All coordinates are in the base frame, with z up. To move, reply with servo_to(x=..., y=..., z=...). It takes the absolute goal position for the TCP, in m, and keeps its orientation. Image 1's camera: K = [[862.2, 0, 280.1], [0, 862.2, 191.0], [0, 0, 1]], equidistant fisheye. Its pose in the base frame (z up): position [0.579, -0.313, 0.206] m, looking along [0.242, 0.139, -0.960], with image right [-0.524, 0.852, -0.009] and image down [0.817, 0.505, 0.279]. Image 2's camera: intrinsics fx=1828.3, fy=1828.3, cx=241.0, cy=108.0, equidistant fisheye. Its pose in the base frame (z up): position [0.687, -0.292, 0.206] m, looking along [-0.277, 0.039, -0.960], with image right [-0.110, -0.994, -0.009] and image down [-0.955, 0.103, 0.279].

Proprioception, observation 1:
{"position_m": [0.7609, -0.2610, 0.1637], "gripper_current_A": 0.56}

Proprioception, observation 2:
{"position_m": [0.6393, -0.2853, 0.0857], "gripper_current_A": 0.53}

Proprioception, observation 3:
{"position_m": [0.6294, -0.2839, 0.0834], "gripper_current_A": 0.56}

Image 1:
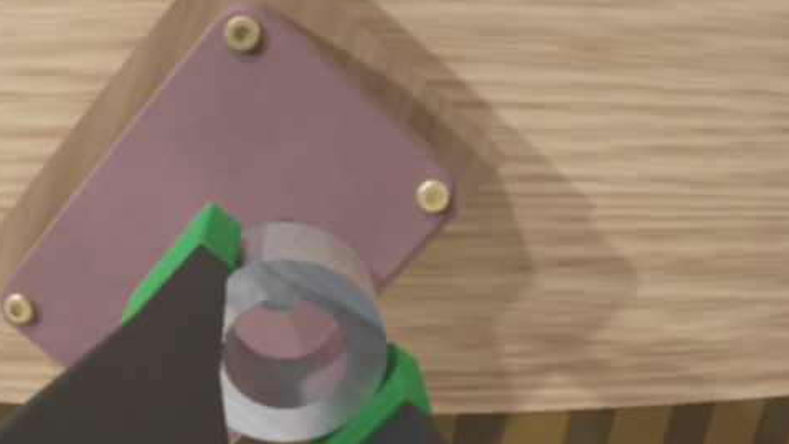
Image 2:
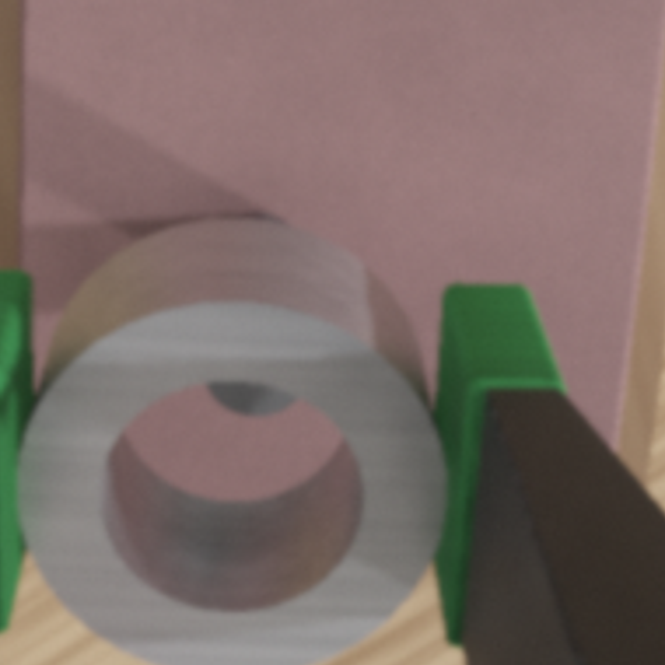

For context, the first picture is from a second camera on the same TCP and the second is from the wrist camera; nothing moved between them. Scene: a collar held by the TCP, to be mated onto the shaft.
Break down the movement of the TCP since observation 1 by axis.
[-0.1315, -0.0229, -0.0803]
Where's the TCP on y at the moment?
-0.2839 m
